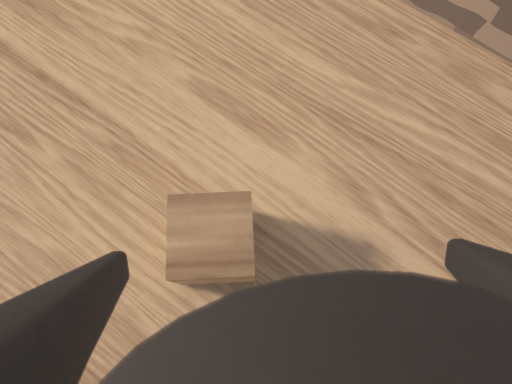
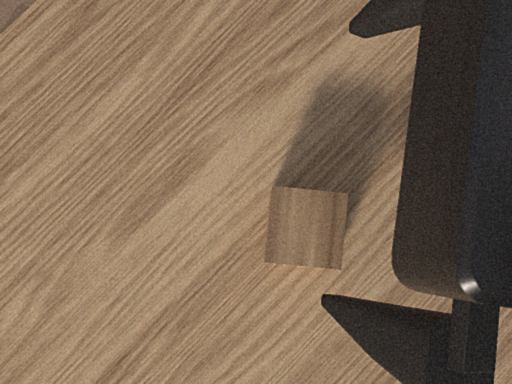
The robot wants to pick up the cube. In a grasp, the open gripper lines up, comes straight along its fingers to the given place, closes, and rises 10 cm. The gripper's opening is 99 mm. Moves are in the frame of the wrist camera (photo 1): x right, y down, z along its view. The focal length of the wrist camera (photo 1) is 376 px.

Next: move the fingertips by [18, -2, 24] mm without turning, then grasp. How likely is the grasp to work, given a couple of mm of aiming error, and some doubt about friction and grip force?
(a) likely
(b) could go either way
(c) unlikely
c

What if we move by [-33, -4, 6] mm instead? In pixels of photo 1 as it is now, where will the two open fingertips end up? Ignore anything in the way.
[33, 247] and [335, 236]

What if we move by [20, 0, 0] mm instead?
[192, 264] and [510, 253]
